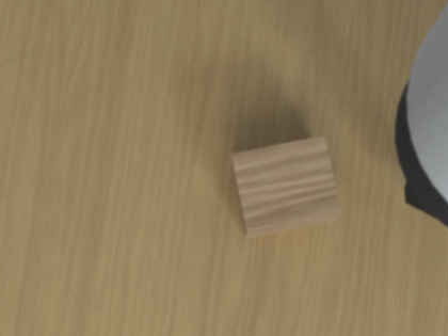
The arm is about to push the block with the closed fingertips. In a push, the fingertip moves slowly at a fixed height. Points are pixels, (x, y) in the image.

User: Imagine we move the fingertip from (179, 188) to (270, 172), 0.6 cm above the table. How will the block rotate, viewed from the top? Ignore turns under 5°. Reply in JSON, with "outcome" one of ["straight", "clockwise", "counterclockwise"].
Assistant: {"outcome": "clockwise"}
